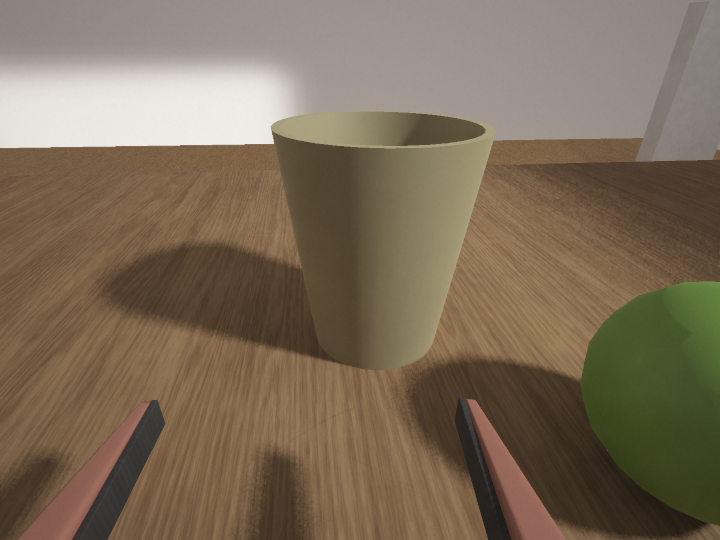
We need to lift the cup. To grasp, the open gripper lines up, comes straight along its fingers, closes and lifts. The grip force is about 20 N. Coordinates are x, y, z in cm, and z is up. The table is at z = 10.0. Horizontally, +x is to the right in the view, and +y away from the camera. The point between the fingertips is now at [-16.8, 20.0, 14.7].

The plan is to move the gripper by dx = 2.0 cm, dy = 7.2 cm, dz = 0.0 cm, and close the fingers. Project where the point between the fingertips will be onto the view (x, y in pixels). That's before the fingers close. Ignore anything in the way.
[380, 268]

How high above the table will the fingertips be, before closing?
4.7 cm

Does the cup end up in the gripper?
No

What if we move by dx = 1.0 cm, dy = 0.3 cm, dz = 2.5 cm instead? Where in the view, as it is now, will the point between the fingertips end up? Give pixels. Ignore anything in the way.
[350, 318]

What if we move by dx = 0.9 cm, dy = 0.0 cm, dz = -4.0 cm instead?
[348, 505]

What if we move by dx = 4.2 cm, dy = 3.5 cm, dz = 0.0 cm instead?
[451, 324]

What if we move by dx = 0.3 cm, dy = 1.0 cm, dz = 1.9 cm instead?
[324, 323]
